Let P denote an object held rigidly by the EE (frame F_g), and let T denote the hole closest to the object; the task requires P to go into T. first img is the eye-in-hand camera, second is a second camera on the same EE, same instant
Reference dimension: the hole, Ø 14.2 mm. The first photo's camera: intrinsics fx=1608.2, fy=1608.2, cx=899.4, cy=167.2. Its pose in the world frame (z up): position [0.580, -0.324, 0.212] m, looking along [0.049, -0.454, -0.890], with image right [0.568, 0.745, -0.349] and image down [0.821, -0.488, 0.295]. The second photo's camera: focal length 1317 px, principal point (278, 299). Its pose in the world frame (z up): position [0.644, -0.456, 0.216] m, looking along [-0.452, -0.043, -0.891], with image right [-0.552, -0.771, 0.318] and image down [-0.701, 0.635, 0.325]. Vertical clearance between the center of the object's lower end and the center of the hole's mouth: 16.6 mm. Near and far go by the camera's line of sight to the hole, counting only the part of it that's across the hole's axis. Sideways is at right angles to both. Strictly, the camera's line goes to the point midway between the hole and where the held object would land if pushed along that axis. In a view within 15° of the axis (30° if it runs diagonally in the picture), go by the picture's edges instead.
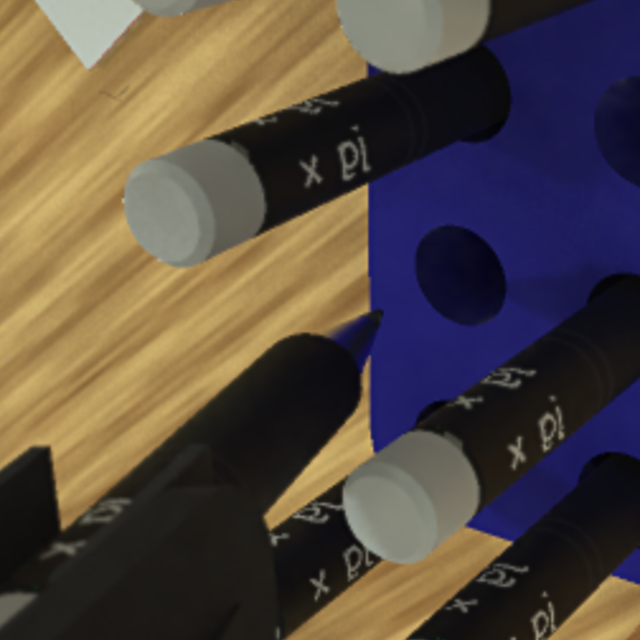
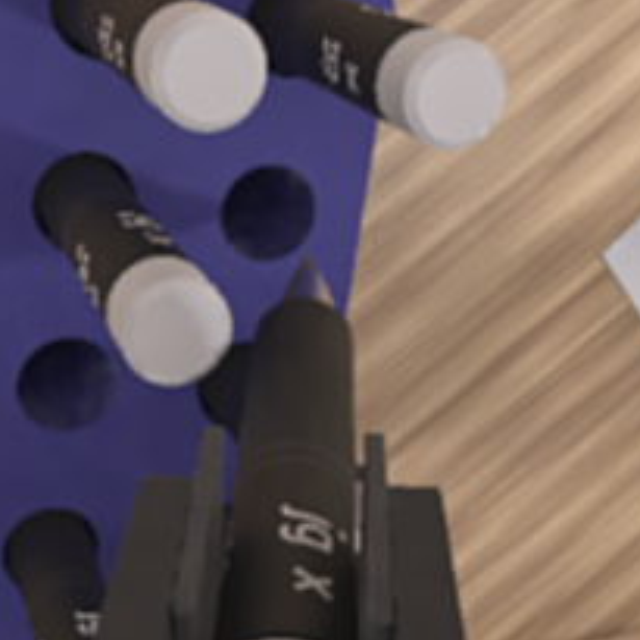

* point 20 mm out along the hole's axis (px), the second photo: (317, 256)
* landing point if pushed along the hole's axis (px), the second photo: (268, 223)
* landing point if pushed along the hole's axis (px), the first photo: (458, 266)
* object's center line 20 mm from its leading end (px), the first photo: (322, 369)
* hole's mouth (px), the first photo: (460, 275)
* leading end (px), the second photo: (308, 258)
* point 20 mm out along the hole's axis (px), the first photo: (362, 334)
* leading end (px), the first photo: (378, 313)
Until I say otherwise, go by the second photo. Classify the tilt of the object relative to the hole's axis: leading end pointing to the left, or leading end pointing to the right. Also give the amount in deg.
21 degrees right
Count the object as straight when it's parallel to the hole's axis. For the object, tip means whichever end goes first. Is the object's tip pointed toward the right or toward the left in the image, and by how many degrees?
Toward the right, 21°
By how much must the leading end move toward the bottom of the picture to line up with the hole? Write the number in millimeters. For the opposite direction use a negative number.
-1.4
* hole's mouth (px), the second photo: (268, 213)
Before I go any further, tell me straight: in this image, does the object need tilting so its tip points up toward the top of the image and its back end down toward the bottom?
No
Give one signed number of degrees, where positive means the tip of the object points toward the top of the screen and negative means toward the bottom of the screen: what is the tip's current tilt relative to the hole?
5
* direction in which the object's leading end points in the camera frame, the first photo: [-0.01, -0.22, 0.97]
